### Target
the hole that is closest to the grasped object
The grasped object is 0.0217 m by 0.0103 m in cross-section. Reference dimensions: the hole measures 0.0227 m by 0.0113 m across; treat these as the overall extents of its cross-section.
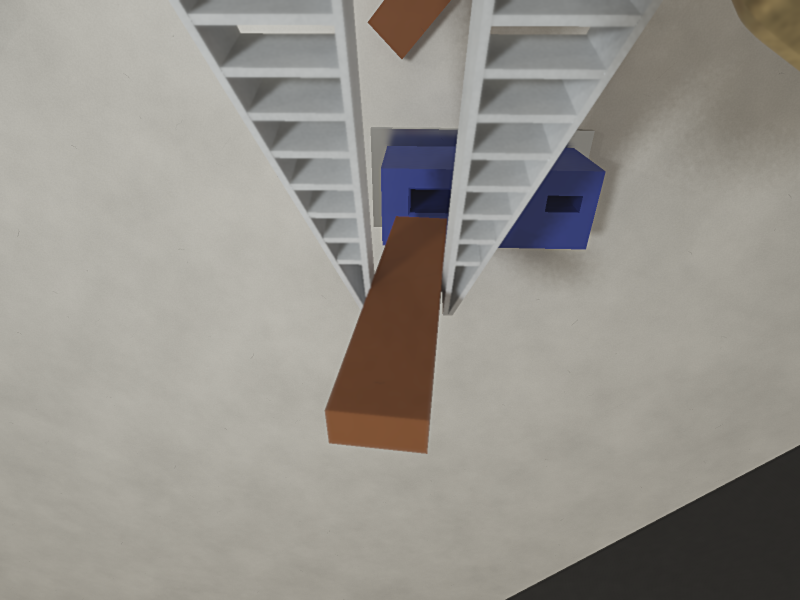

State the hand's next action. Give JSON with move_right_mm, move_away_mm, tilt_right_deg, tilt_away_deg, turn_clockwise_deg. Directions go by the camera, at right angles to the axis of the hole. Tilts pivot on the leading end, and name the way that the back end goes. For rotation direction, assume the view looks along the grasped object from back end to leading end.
{"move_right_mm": 6.7, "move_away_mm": -4.3, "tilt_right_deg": 5, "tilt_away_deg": 0, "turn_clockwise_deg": 0}
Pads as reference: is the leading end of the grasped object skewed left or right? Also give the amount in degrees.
6° right
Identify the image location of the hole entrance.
(434, 202)
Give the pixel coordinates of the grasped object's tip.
(421, 228)
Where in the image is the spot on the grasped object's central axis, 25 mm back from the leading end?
(415, 254)
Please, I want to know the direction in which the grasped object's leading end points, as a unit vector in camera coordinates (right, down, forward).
[0.13, -0.53, 0.84]
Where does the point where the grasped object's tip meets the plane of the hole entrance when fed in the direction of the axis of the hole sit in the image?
(420, 212)
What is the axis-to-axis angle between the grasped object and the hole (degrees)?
5
